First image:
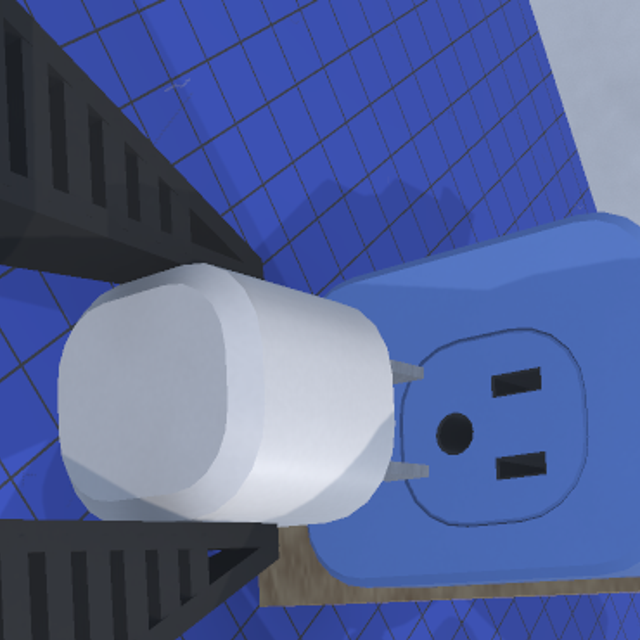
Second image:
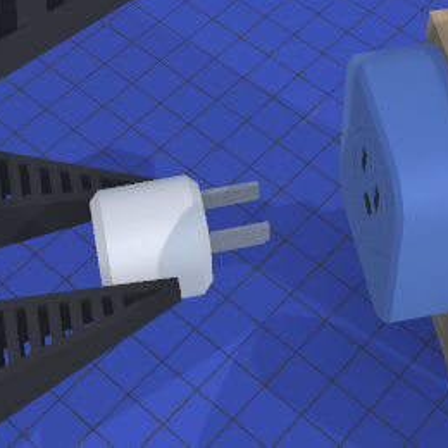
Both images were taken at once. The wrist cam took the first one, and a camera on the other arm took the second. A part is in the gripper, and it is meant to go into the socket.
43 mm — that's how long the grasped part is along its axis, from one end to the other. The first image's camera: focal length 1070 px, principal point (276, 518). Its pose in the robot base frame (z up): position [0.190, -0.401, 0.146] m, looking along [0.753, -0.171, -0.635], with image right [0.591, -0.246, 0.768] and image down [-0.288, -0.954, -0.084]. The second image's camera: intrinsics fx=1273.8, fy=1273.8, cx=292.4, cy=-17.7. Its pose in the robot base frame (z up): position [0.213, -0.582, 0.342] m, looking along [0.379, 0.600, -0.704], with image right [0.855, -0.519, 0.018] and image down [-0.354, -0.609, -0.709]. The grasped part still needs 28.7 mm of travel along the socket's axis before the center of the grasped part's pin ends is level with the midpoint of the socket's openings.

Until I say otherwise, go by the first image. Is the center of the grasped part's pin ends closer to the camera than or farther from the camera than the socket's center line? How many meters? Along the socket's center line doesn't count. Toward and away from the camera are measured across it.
0.000 m

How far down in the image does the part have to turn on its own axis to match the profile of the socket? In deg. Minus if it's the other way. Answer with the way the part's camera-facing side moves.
-1

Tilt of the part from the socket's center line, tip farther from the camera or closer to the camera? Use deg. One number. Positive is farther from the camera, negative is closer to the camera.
0
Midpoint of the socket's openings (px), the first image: (487, 428)
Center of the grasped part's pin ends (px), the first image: (374, 430)
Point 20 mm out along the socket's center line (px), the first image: (417, 413)
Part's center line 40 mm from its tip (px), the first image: (158, 398)
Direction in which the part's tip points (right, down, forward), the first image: [0.64, 0.02, 0.77]
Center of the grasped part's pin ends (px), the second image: (264, 221)
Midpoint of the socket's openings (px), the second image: (369, 190)
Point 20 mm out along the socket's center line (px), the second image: (294, 202)
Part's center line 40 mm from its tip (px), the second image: (109, 250)
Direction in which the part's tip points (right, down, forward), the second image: [0.97, -0.15, 0.18]
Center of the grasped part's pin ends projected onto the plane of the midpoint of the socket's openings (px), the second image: (371, 203)
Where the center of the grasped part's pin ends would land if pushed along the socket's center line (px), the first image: (480, 450)
